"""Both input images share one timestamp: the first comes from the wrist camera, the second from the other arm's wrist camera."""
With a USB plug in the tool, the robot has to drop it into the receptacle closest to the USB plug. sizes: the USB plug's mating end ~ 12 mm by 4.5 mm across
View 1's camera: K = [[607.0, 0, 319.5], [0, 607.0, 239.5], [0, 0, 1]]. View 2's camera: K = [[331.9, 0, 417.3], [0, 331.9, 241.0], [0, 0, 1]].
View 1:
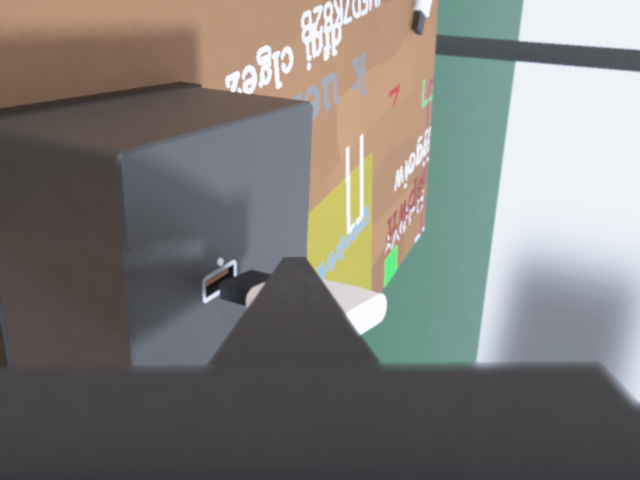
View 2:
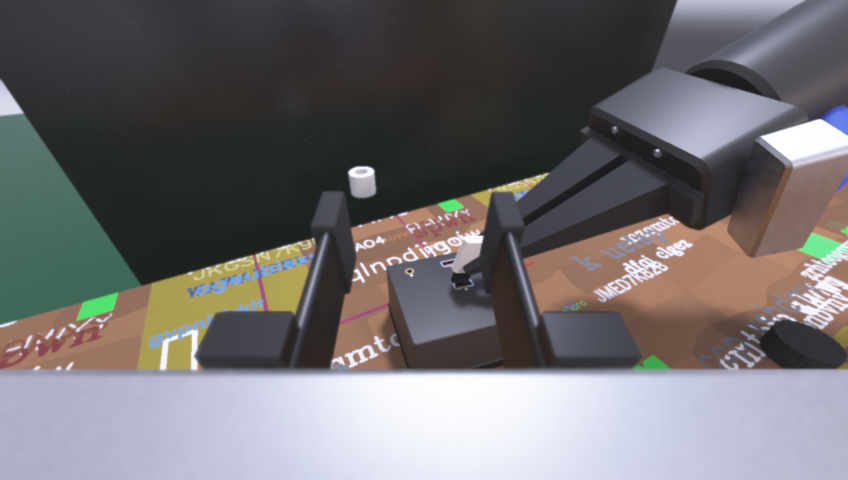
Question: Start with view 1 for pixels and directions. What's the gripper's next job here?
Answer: Tilt the USB plug's back end 13° farther from the camera, pivoting on its tip. Twist it 3° counterclockwise, as seen from its back end. Move the USB plug 3.1 mm closer to the camera. Then push it straight in.
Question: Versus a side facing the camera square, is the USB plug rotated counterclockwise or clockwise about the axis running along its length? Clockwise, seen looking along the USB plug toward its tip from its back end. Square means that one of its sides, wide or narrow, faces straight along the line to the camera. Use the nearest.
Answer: counterclockwise
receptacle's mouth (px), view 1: (220, 280)
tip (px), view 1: (235, 283)
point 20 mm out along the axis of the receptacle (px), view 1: (288, 300)
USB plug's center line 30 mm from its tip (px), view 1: (329, 307)
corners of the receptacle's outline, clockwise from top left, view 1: (205, 281), (233, 263), (233, 280), (205, 298)
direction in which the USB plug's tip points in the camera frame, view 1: [-0.79, -0.14, 0.59]
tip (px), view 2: (459, 281)
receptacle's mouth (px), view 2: (463, 284)
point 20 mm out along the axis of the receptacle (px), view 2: (465, 263)
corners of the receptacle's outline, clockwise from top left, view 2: (454, 284), (469, 280), (472, 284), (456, 288)
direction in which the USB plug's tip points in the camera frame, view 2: [-0.21, 0.75, 0.63]
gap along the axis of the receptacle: 2.9 mm
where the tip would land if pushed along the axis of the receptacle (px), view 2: (458, 284)
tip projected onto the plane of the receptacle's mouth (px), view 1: (226, 281)
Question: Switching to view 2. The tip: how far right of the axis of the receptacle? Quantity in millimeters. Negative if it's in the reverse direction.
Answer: -3.1
